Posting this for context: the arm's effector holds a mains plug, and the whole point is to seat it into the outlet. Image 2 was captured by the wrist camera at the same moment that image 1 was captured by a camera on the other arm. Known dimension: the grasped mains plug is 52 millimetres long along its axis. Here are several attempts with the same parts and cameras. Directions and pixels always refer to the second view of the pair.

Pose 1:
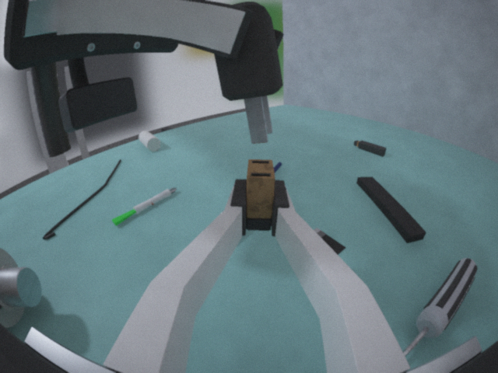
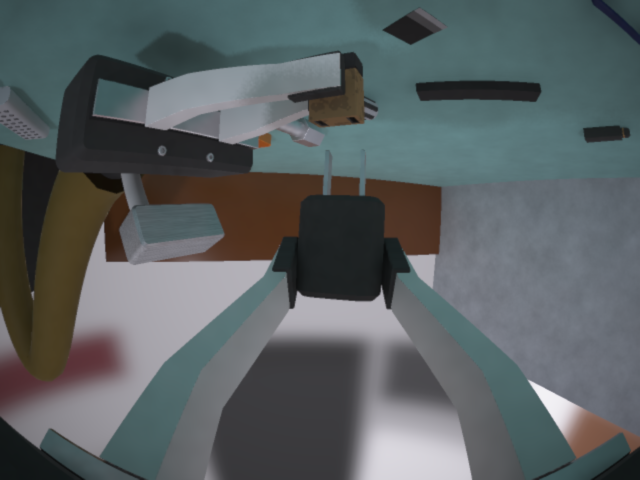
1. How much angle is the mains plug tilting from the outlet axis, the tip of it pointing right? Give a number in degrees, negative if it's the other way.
2
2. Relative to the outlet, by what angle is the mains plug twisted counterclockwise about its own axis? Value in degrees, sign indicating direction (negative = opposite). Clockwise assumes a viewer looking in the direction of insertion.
-12
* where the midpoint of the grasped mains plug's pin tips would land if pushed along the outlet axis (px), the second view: (345, 121)
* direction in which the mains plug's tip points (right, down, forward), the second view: [0.06, -1.00, 0.04]

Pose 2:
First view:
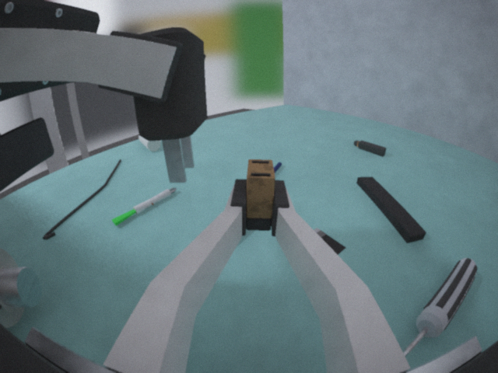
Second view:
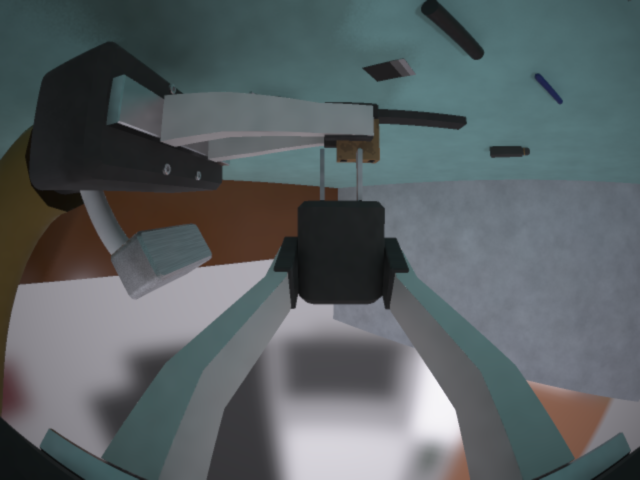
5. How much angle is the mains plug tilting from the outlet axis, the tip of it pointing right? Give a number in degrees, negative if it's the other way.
0
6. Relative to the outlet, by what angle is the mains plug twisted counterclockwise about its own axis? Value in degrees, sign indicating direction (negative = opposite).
2
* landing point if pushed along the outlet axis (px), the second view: (340, 147)
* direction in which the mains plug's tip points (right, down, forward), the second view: [0.00, -0.99, -0.11]

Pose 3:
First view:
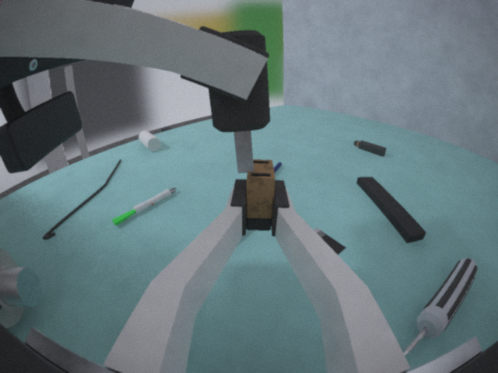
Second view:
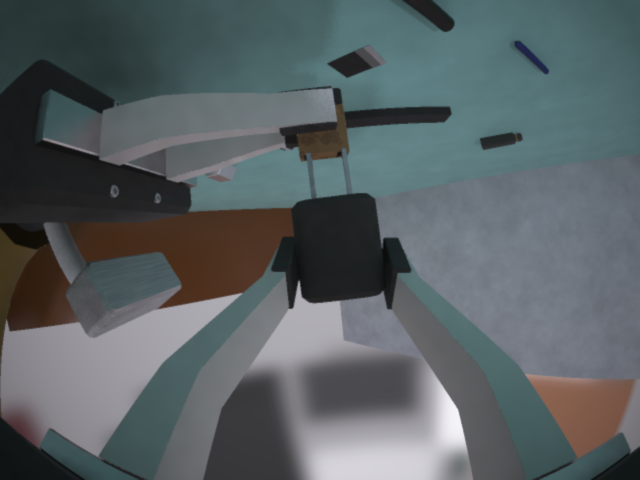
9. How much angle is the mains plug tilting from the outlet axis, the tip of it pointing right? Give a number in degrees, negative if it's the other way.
-1
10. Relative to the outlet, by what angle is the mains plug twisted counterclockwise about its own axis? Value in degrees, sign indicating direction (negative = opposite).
3
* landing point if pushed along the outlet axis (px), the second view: (326, 151)
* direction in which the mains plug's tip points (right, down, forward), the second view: [-0.12, -0.99, 0.03]
